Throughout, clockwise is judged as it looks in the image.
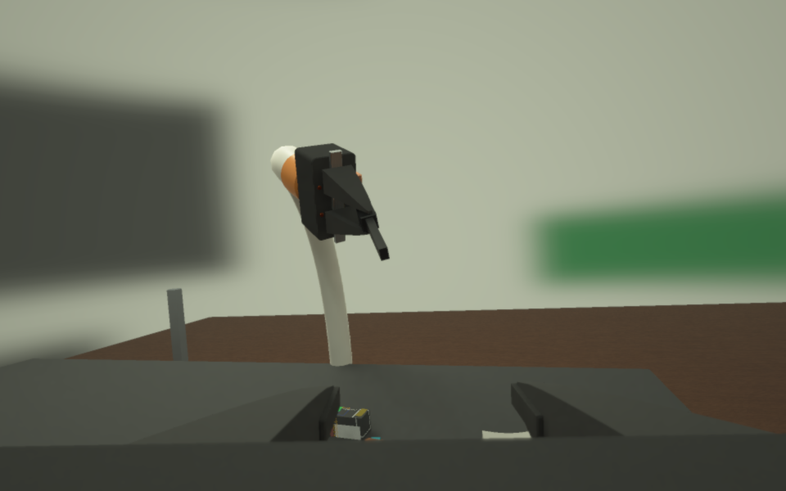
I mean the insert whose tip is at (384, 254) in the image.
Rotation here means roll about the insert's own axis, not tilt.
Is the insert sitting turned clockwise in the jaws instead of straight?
no
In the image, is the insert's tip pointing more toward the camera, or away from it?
toward
